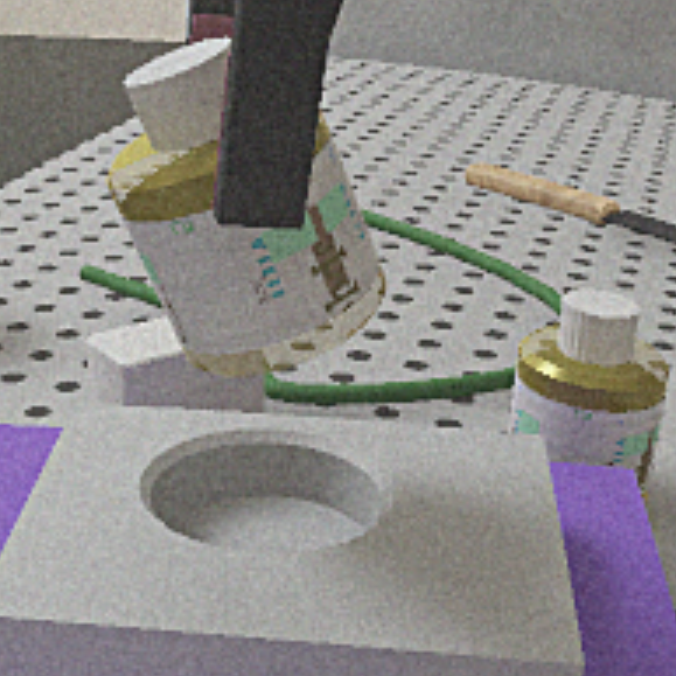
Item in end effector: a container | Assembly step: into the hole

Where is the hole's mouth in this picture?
(266,485)
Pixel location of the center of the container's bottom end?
(288,324)
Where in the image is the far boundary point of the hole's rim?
(268,433)
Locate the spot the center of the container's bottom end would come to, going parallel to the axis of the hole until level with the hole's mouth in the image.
(283,490)
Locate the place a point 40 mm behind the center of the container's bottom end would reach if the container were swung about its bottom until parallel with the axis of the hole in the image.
(293,96)
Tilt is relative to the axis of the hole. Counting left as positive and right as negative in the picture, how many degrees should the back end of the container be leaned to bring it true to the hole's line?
-22°
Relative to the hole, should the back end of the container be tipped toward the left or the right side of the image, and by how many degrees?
Toward the right side, 22 degrees
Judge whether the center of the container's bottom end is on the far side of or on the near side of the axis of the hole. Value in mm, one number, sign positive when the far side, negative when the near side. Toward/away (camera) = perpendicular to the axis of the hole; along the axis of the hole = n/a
-1.5
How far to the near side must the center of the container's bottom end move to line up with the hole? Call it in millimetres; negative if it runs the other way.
-1.5
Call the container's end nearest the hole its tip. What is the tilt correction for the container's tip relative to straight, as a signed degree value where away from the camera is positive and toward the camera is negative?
-3°
